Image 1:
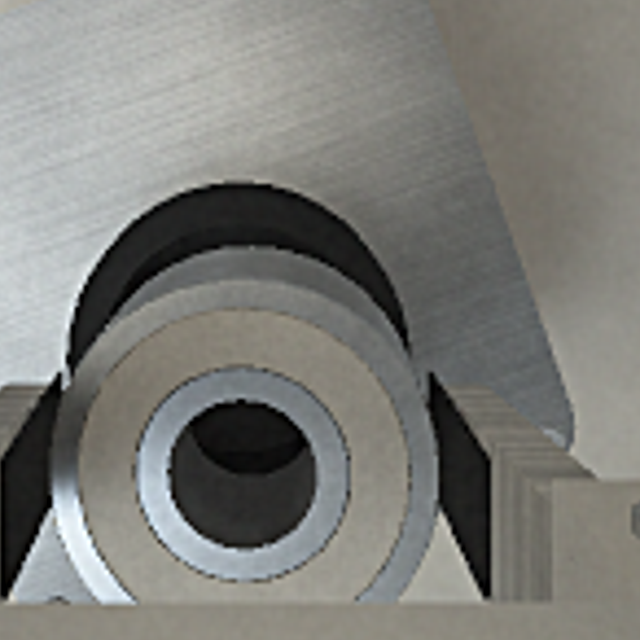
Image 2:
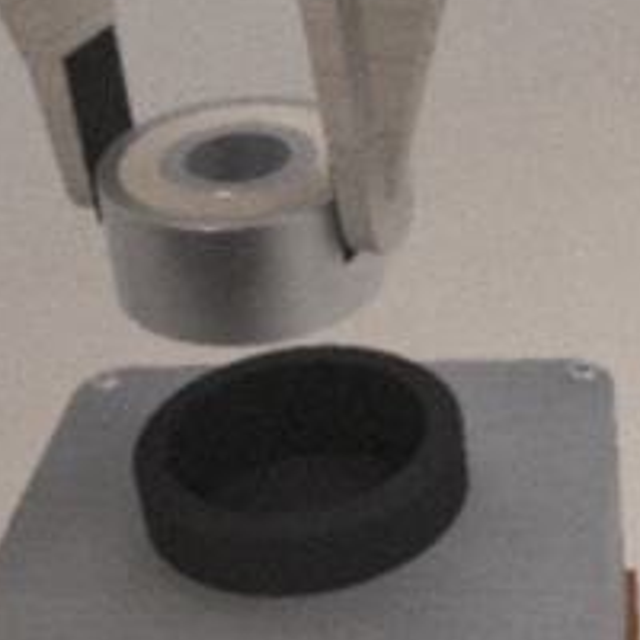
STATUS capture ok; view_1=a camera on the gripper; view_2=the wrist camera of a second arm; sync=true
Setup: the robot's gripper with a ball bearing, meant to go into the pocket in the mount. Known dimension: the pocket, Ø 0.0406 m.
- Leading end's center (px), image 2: (251, 271)
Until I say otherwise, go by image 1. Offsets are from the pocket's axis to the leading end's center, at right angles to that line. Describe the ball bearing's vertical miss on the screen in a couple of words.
Too far up
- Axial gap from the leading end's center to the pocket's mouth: 29.5 mm
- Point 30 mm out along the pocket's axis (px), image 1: (236, 430)
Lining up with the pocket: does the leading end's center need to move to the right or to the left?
Left
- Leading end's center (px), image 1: (250, 413)
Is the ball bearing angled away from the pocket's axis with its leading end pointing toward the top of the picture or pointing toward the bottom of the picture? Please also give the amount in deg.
0 degrees
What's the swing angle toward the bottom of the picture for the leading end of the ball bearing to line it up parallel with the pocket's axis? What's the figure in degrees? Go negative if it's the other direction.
0
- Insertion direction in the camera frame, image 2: [0.11, 0.84, 0.53]
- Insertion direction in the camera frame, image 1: [0.00, 0.00, 1.00]
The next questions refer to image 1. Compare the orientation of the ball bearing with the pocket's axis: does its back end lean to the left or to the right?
Left
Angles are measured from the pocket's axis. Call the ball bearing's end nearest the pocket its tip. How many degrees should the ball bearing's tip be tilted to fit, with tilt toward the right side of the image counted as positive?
-3°
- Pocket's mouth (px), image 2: (296, 433)
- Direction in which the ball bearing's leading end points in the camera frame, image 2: [0.06, 0.83, 0.55]
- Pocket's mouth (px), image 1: (238, 361)
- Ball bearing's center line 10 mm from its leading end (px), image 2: (244, 211)
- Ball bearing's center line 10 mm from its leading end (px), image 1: (246, 443)
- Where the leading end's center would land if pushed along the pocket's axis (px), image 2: (281, 437)
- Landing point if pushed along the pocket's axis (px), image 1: (249, 348)
